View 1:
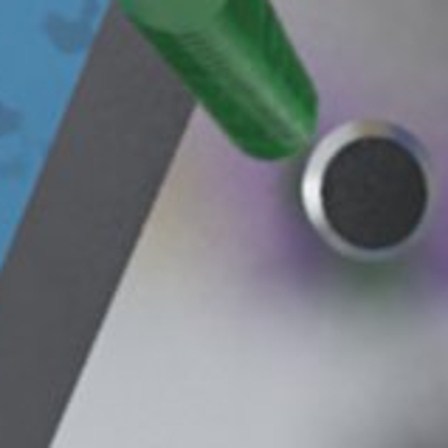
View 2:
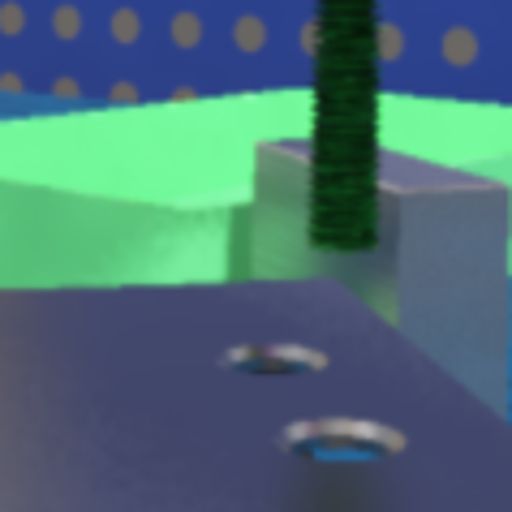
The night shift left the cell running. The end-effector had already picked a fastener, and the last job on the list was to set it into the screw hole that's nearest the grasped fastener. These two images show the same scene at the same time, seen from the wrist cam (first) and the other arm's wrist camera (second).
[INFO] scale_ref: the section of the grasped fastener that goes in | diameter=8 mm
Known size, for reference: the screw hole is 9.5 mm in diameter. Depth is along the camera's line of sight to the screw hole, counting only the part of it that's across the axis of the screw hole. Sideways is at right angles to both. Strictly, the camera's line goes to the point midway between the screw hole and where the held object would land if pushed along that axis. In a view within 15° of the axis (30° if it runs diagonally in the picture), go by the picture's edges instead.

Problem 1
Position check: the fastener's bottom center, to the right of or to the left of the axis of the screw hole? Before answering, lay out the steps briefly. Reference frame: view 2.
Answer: Bottom at (342, 246), screw hole at (272, 359)
Gap along the axis ≈ 11.6 mm
Pushed straight in, it lands at (340, 356)
Its miss has a component of 68.1 px to the right
Scale that way ≈ 9.6 px/mm
Offset = 68.1 / 9.6 = 7.1 mm
Answer: Right
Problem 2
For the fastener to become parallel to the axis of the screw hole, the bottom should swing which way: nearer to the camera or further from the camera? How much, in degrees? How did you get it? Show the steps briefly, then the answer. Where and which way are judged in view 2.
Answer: If it were straight, the fastener would be seen about 79° from end-on
It's seen about 79° from end-on
Its back end leans 79 - 79 = 0°
Answer: 0°
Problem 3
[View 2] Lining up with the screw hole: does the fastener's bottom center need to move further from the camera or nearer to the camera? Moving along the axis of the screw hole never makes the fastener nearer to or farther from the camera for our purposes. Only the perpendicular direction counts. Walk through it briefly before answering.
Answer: View 2: bottom at (342, 246), screw hole at (272, 359)
View 1: bottom at (270, 111), screw hole at (371, 190)
Let g be the gap along the axis, d the offset away from view 2's camera, and s the offset to the right in view 2
s ≈ 7.1 mm
In view 2 it looks 11.6 mm out along the axis: 0.97 g + 0.25 d - 0.01 s = 11.6
In view 1 it looks -4.4 mm across the axis (right is positive): -0.92 d - 0.4 s = -4.4
Solving: g = 11.6 mm, d = 1.7 mm
Answer: Nearer
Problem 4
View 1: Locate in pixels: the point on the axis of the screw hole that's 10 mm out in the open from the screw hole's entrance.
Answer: (357, 160)
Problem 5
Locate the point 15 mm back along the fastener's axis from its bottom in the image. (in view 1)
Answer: (227, 44)
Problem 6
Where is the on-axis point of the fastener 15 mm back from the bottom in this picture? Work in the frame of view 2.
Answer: (345, 102)
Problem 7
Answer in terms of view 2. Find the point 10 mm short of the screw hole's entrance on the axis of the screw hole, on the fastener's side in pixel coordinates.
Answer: (273, 263)
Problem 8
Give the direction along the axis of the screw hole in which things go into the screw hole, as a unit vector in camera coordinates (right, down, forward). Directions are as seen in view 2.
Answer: [-0.02, 1.00, 0.03]
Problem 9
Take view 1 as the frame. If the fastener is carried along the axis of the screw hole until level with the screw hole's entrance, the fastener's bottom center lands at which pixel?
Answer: (295, 150)
